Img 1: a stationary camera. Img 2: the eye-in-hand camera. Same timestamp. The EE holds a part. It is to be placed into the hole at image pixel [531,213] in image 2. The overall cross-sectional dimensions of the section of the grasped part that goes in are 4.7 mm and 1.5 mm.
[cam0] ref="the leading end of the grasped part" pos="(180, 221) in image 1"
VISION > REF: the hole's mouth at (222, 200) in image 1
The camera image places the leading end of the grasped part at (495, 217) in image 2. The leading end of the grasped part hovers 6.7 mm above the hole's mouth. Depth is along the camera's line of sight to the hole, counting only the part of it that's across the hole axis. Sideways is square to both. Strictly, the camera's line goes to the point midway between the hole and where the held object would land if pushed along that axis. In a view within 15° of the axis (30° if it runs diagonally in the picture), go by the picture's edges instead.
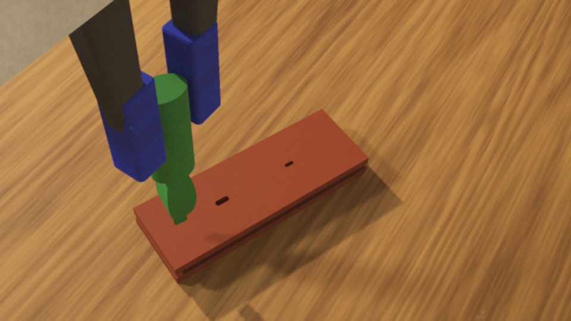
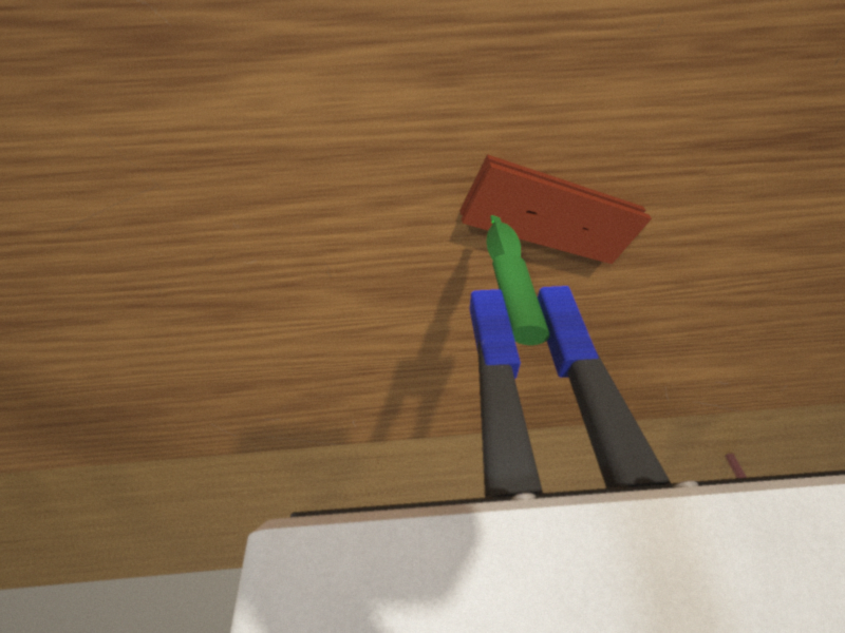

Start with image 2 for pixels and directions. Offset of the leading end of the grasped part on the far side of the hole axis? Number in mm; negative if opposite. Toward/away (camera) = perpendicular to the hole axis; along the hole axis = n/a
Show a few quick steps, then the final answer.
Image 2: tip at (495, 217), hole at (531, 213)
Image 1: tip at (180, 221), hole at (222, 200)
Let g be the gap along the axis, d the offset away from image 2's camera, and s the offset to the right in image 2
s ≈ -14.6 mm
In image 2 it looks -4.4 mm out along the axis: 0.63 g + 0.78 d + 0.05 s = -4.4
In image 1 it looks -13.7 mm across the axis (right is positive): 0.96 d + 0.27 s = -13.7
Solving: g = 6.8 mm, d = -10.2 mm
Final answer: -10.2

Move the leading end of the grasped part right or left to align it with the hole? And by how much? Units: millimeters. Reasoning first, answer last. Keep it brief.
Tip at (495, 217), hole at (531, 213)
Gap along the axis ≈ 6.7 mm
Pushed straight in, it lands at (492, 208)
Its miss has a component of 35.2 px left
Scale that way ≈ 2.42 px/mm
Offset = 35.2 / 2.42 = 14.5 mm
Final answer: right, 14.5 mm

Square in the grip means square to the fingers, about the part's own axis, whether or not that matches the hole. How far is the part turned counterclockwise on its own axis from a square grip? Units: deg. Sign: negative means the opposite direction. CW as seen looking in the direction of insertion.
-24

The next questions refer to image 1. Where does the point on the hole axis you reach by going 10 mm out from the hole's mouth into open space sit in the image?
(221, 184)

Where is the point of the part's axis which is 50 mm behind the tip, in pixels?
(166, 122)

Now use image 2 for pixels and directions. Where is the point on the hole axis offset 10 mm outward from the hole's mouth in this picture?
(536, 227)

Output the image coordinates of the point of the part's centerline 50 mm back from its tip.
(521, 305)

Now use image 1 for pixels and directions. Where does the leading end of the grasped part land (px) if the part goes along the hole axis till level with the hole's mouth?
(182, 231)
